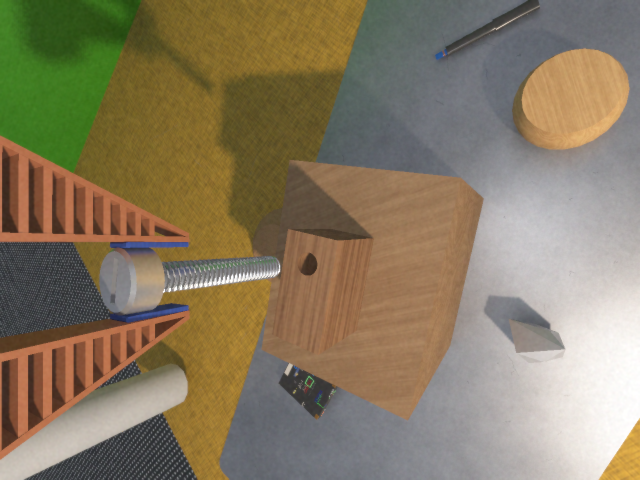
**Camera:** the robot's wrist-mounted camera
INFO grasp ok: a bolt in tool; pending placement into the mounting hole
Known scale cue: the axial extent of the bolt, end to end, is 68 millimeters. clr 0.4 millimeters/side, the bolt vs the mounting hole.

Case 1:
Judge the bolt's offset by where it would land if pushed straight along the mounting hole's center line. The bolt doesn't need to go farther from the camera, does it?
No, it doesn't.

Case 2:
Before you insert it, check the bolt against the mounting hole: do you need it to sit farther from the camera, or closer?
Closer

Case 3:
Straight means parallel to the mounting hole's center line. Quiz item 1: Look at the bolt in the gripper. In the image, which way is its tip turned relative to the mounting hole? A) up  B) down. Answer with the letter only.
B
